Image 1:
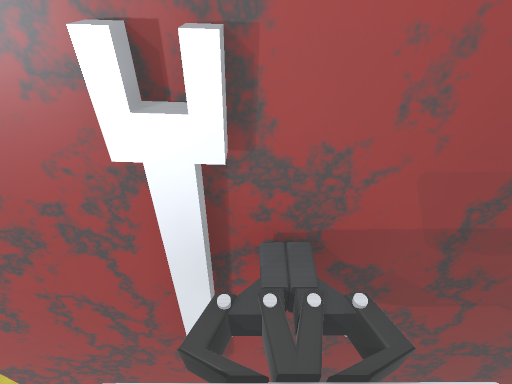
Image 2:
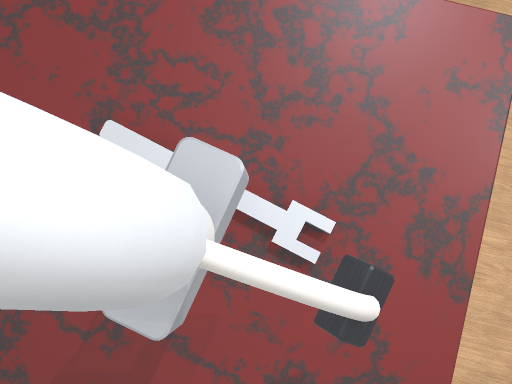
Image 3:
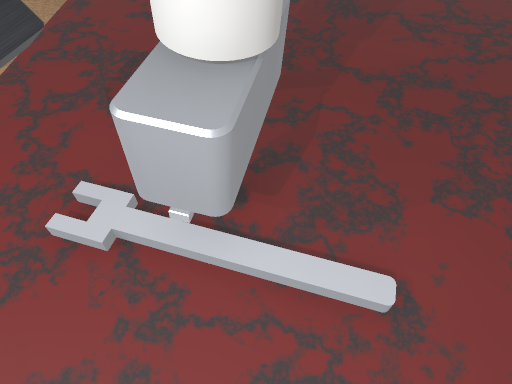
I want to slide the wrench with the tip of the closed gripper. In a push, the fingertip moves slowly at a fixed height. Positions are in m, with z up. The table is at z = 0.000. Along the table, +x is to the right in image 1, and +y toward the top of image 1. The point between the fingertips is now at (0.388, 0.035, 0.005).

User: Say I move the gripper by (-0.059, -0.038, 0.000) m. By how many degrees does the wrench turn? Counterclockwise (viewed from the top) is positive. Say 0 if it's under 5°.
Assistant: -20

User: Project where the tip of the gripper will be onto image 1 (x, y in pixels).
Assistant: (163, 305)

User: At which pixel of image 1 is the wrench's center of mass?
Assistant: (190, 256)

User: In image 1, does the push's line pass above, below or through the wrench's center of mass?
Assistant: Below it
